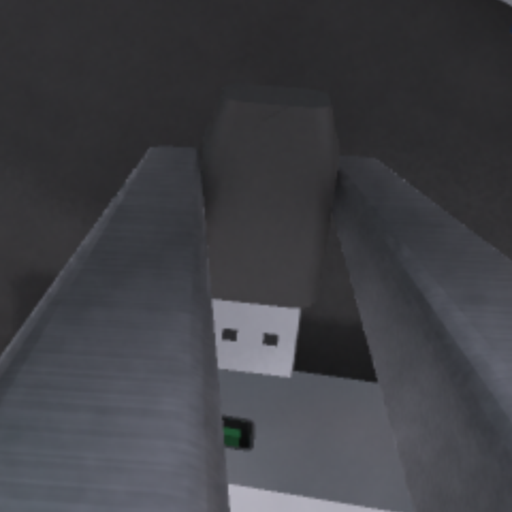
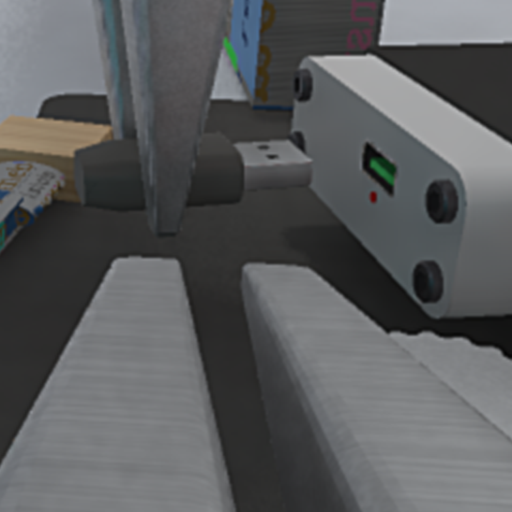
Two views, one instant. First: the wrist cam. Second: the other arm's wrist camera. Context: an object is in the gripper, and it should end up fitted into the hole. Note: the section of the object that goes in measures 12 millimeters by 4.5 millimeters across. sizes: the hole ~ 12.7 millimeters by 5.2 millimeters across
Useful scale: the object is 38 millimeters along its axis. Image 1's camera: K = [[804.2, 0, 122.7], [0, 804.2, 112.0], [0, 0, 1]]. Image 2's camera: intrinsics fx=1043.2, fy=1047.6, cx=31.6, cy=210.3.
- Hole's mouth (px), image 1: (205, 428)
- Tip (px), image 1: (245, 362)
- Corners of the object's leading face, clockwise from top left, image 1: (202, 347), (290, 357), (291, 379), (200, 367)
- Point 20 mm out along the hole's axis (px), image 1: (215, 310)
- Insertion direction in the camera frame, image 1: [-0.03, 0.93, 0.38]
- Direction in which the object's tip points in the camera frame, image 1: [-0.04, 0.94, 0.35]
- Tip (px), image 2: (300, 162)
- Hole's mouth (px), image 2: (378, 167)
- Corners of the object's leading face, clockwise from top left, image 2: (289, 139), (313, 160), (311, 186), (288, 164)
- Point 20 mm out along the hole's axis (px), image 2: (263, 171)
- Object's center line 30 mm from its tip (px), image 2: (127, 174)
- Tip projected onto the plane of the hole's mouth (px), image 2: (367, 160)
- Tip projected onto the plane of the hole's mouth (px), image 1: (238, 431)

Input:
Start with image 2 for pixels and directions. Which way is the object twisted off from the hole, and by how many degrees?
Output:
Counterclockwise, 2.6°

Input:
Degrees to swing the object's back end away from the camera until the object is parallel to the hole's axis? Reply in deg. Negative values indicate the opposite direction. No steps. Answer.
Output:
-1.2

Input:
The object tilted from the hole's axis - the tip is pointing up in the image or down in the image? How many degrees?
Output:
Up, 1.8°

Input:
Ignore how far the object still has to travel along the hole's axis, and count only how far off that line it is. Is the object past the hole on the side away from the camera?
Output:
Yes

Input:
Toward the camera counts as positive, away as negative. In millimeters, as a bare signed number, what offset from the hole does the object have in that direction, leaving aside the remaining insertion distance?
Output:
-4.4

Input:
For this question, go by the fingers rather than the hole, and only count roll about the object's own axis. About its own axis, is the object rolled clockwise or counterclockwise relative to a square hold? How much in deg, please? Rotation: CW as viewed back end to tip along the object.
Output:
Clockwise, 4.4°
